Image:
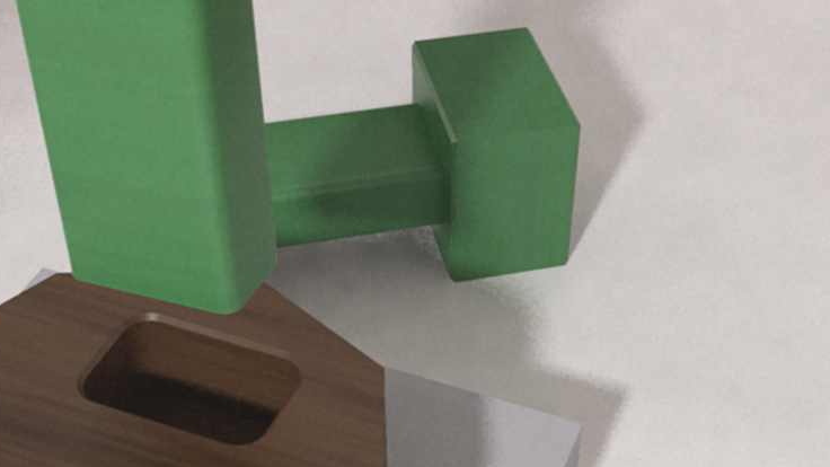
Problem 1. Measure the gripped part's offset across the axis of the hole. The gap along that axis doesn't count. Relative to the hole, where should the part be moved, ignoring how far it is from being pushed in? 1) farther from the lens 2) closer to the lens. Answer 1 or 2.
2
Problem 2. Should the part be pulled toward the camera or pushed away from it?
pulled
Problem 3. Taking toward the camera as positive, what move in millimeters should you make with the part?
3.2 mm
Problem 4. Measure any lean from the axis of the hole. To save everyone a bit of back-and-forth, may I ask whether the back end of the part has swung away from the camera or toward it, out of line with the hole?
Away
